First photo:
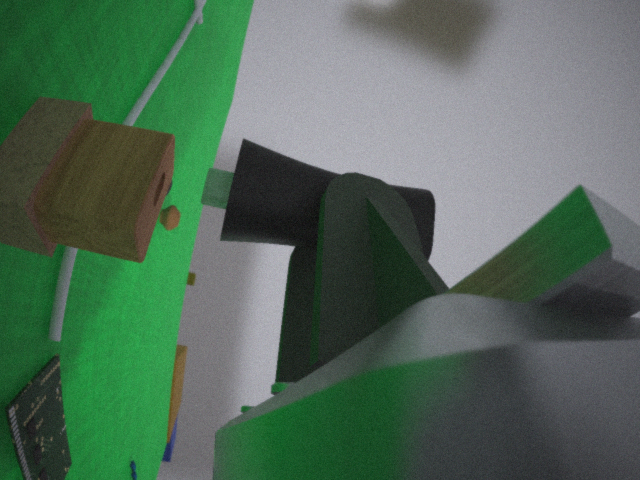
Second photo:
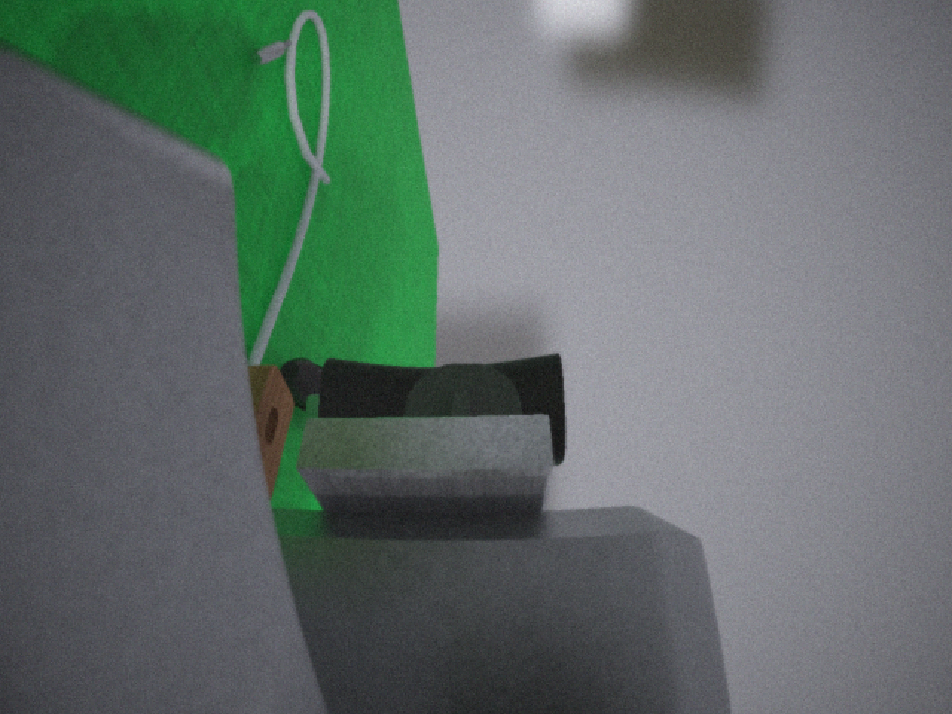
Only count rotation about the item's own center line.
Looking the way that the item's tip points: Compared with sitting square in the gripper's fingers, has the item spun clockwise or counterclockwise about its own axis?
counterclockwise
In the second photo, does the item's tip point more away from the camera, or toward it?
away
